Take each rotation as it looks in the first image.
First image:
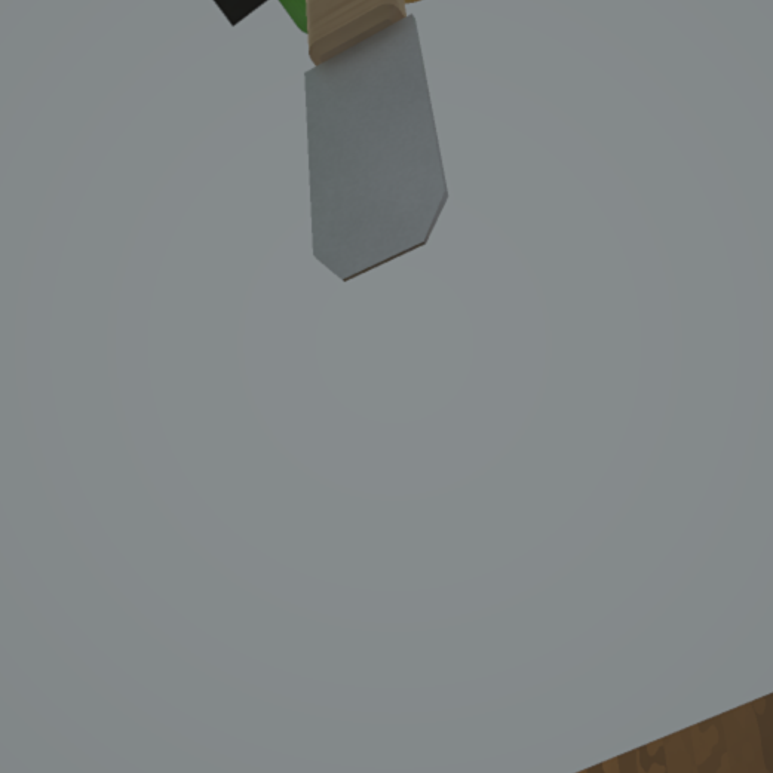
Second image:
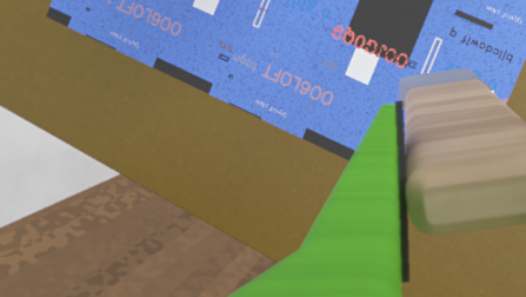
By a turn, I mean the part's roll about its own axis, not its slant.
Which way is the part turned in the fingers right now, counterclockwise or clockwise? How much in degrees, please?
6° clockwise
